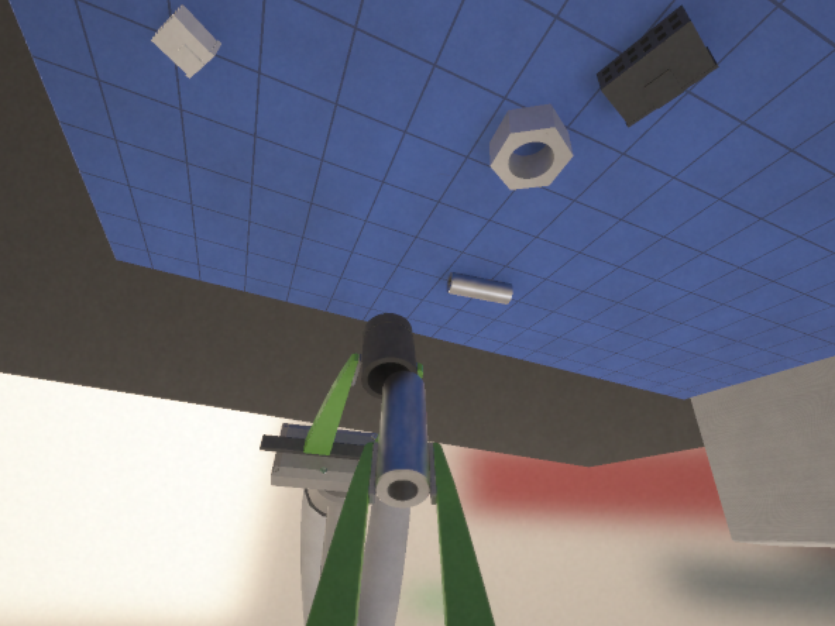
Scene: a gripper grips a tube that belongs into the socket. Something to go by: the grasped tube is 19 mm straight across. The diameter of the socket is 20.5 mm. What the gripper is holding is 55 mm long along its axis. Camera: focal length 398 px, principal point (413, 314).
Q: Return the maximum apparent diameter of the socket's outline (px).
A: 45 px

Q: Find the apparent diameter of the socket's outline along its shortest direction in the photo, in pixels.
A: 33 px

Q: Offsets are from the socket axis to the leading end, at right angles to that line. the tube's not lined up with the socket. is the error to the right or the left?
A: to the right

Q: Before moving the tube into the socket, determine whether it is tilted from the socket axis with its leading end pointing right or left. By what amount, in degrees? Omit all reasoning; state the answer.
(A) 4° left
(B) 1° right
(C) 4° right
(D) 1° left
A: C

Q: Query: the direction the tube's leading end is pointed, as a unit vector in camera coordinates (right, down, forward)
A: [-0.01, -0.46, 0.89]

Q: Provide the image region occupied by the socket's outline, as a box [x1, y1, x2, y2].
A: [367, 362, 412, 395]

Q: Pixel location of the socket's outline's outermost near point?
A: (388, 362)

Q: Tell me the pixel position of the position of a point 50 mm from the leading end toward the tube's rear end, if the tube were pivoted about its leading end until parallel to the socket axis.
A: (412, 486)

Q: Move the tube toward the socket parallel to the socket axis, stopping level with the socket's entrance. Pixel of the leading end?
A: (403, 385)

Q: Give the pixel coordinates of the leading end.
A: (404, 387)

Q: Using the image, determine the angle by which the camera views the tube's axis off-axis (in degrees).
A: 38°

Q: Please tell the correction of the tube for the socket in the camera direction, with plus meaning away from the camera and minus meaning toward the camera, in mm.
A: -5 mm

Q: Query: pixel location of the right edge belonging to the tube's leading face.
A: (424, 387)

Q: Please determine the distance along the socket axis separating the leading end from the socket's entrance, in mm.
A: 1 mm

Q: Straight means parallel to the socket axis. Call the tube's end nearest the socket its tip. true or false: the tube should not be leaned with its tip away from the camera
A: true

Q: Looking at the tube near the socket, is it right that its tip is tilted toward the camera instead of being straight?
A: No

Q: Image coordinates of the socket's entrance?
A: (390, 379)
